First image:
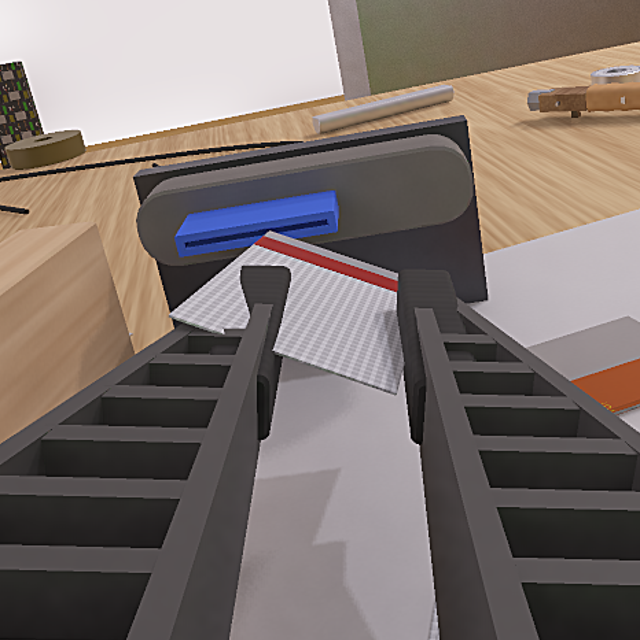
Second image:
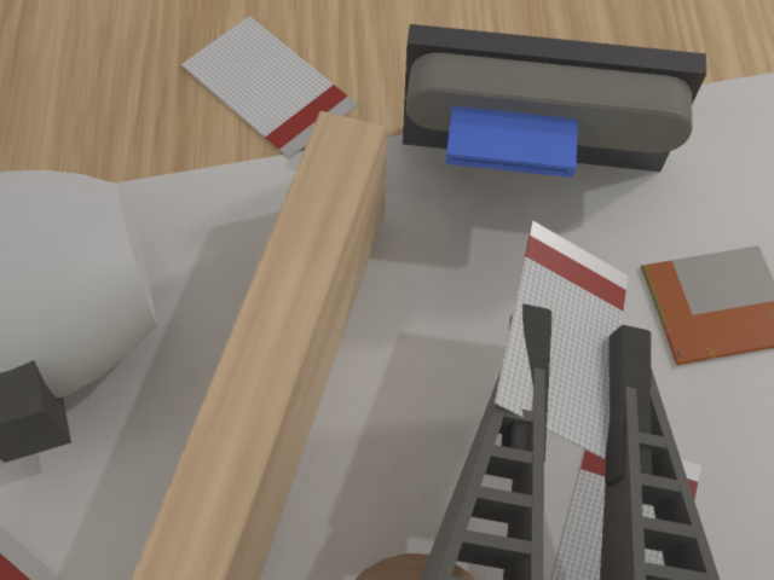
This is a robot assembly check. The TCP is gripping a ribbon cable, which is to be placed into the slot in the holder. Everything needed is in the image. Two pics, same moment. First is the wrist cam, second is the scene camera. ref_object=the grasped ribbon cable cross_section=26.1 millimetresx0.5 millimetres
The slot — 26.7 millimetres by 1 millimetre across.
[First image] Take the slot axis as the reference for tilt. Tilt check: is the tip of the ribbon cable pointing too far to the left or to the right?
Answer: right
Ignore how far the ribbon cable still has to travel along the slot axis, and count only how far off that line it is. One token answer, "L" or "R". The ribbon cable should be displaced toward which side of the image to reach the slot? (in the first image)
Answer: L
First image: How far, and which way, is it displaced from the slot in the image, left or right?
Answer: 15.8 mm right
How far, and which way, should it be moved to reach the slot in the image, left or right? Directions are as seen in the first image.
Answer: 15.8 mm left
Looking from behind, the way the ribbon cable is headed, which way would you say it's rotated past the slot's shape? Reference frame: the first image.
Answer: Clockwise.
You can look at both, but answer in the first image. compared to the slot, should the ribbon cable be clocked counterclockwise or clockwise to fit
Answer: counterclockwise
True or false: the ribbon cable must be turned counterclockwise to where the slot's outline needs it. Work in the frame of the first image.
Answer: True
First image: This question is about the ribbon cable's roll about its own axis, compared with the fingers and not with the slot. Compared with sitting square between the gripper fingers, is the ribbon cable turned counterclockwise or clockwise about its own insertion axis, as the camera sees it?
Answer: Clockwise
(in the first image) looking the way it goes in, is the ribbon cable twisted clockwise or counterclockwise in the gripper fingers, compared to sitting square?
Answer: clockwise
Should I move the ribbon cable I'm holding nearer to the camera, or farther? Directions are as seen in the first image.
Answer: I should move it farther.
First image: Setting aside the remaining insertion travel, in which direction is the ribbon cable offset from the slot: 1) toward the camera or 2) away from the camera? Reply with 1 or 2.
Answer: 1
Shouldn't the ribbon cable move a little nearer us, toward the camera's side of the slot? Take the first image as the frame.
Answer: No
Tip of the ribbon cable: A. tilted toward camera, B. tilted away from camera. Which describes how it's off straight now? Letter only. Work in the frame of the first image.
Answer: B
